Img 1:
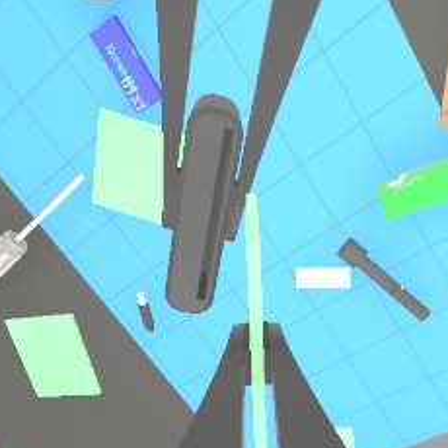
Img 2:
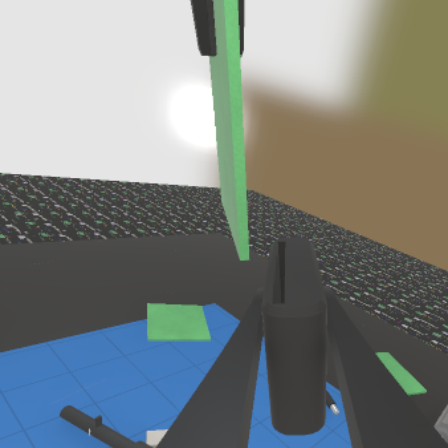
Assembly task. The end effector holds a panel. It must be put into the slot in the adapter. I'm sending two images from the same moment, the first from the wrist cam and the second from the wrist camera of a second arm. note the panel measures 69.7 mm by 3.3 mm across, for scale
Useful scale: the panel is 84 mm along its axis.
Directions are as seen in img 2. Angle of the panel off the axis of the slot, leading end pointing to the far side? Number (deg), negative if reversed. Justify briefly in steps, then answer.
If it were straight, the panel would be seen about 77° from end-on
It's seen about 70° from end-on
Its back end leans 77 - 70 = 7° to the near side, so its leading end points to the far side
Answer: 7
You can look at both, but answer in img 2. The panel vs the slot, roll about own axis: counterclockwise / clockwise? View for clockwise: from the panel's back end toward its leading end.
counterclockwise
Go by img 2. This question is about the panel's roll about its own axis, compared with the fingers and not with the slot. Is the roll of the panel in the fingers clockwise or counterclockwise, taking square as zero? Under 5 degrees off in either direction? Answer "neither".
neither
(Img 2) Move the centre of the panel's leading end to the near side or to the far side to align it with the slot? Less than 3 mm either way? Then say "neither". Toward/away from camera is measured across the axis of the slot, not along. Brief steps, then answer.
Img 2: leading end at [233, 225], slot at [280, 265]
Img 1: leading end at [254, 282], slot at [214, 221]
Let g be the gap along the axis, d the offset away from img 2's camera, and s the offset to the right in img 2
s ≈ -17.9 mm
In img 2 it looks 17.7 mm out along the axis: 0.94 g + 0.33 d + 0.02 s = 17.7
In img 1 it looks 22.4 mm out along the axis: 0.29 g + 0.96 d - 0.01 s = 22.4
Solving: g = 12.4 mm, d = 19.4 mm
Answer: near side
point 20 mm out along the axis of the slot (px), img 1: [213, 237]
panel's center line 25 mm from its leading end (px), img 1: [255, 301]
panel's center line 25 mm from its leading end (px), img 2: [228, 162]
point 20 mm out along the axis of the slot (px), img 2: [277, 214]
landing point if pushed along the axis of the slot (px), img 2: [236, 253]
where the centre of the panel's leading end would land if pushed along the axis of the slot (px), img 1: [253, 271]
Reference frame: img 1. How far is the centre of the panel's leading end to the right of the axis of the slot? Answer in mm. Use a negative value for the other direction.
15.3
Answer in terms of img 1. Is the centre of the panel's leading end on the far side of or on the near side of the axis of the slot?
far side
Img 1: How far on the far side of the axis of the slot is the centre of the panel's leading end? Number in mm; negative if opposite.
21.7
